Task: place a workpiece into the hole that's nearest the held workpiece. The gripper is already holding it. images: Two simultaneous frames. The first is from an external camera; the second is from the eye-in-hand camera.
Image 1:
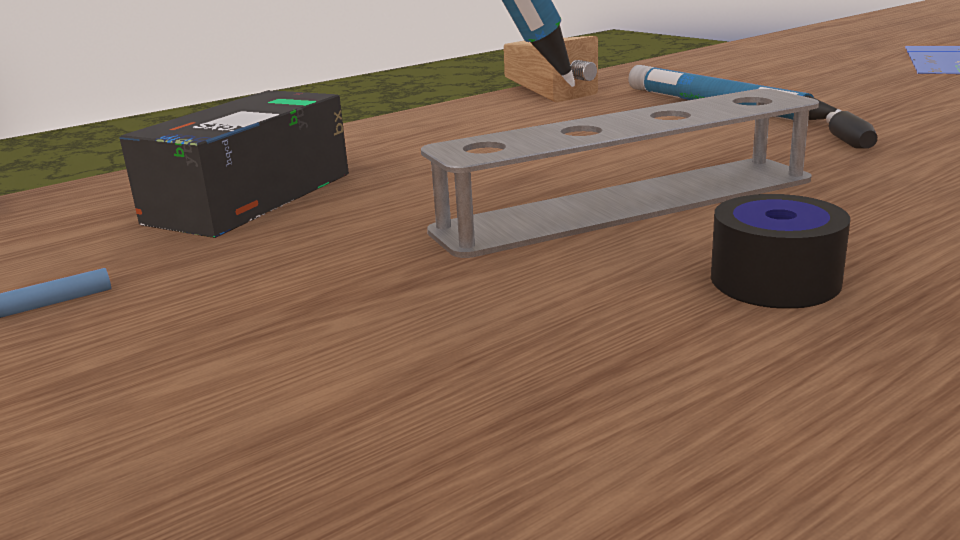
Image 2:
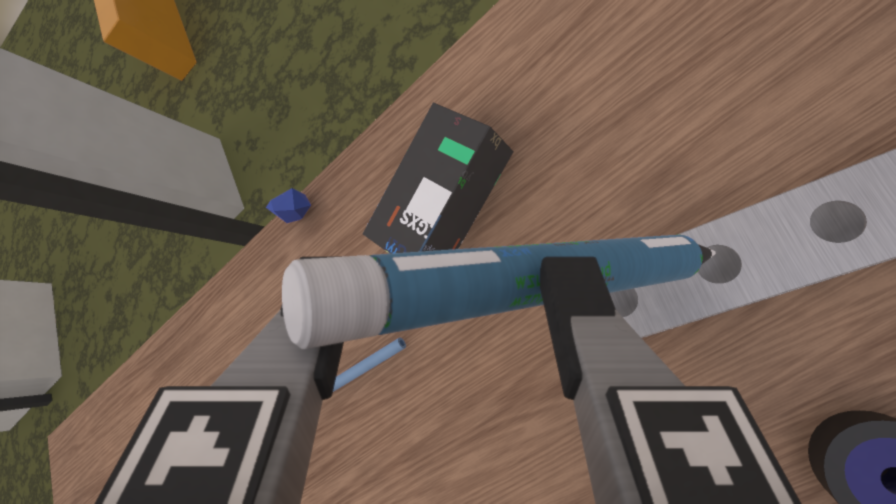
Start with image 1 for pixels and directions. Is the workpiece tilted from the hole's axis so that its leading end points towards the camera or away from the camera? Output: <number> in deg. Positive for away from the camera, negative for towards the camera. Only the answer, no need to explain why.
+16
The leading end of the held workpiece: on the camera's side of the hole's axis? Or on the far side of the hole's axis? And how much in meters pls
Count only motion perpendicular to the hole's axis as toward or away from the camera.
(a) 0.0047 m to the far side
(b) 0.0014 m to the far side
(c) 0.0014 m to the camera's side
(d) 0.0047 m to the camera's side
b
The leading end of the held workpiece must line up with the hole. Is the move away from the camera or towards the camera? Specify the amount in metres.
towards, 0.0014 m
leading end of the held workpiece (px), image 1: (573, 85)
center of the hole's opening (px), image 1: (581, 130)
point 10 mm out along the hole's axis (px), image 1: (581, 100)
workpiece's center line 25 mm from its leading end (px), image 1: (537, 20)
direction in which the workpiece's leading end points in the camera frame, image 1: [0.50, 0.69, 0.52]
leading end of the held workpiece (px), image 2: (713, 252)
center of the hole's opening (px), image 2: (718, 264)
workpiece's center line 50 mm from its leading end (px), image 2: (621, 264)
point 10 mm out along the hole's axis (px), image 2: (720, 260)
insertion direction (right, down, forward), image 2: [0.47, 0.16, 0.87]
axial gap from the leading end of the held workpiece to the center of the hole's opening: 0.0147 m
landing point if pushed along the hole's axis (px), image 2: (710, 259)
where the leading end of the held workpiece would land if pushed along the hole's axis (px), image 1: (573, 129)
